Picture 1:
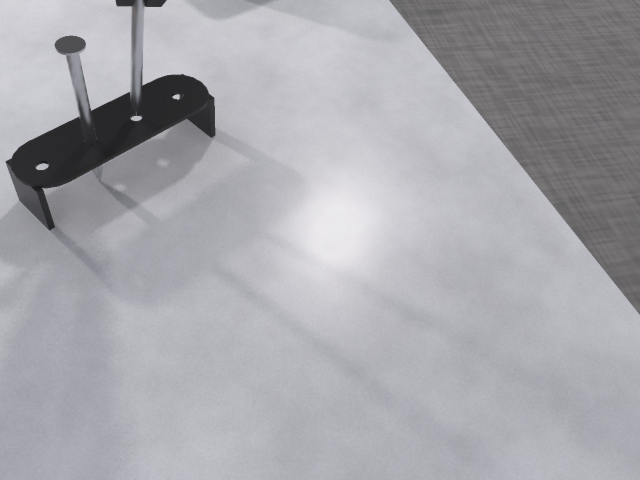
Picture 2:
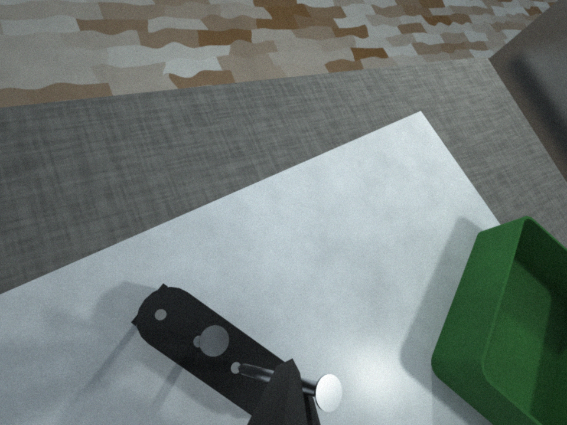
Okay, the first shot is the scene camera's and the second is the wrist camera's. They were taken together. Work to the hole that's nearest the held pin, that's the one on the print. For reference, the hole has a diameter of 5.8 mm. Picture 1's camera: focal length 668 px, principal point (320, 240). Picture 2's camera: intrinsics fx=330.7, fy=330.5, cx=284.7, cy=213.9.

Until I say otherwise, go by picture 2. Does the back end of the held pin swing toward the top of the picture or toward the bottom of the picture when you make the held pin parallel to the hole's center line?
up

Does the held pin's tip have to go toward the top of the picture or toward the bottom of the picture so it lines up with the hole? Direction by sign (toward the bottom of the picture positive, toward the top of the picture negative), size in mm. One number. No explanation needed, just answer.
0.3

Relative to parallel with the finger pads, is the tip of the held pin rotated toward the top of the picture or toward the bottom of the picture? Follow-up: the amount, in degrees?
0°
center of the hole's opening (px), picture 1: (136, 116)
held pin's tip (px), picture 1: (135, 114)
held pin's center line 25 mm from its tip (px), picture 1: (136, 66)
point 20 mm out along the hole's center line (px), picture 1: (131, 83)
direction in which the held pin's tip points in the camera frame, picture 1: [-0.19, 0.75, 0.63]
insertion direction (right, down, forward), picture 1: [-0.10, 0.63, 0.77]
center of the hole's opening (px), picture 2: (236, 367)
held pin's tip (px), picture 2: (237, 367)
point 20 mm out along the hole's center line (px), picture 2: (245, 370)
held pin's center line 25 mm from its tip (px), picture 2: (258, 373)
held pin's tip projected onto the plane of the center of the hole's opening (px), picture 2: (237, 367)
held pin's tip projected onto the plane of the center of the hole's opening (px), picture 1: (135, 116)

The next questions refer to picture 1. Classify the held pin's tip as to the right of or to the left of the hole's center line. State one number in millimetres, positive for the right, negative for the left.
-0.1
